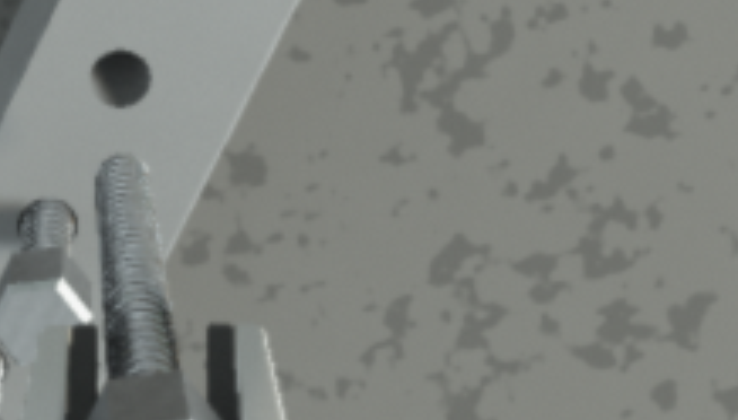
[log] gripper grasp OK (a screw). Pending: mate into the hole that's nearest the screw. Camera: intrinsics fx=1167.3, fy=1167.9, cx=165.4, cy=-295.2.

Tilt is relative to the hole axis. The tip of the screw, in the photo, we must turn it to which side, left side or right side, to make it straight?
right

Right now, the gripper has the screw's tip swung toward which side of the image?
Left

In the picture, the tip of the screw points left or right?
left

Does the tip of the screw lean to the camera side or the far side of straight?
It leans to the far side, by 4.0°.

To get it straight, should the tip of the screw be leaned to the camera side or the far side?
Lean it 4.0° to the camera side.

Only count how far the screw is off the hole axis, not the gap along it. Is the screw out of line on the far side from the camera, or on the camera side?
On the far side from the camera, 4 mm.

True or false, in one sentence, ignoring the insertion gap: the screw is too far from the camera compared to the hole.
True, it is too far from the camera.
